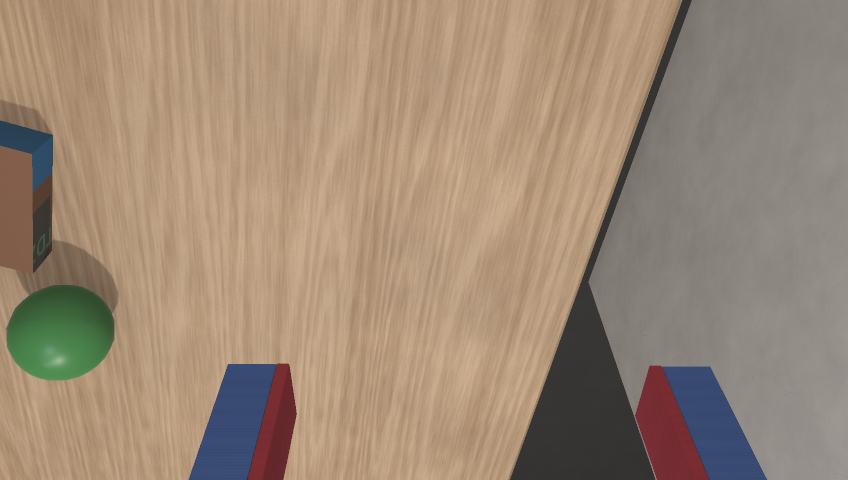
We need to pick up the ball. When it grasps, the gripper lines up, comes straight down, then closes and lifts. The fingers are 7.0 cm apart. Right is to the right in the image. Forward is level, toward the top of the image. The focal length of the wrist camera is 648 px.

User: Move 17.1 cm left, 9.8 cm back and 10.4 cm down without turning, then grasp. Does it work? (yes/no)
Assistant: no
